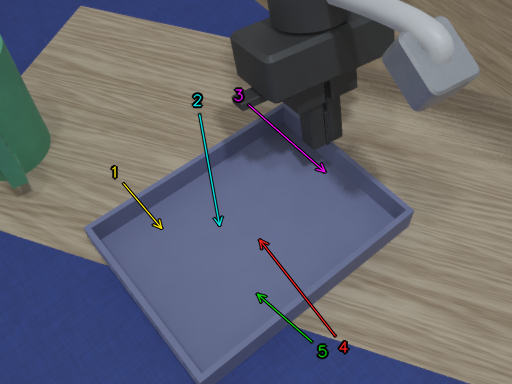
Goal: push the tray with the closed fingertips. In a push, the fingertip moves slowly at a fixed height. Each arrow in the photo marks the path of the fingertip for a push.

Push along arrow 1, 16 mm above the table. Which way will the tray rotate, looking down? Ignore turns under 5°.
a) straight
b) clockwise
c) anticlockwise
c
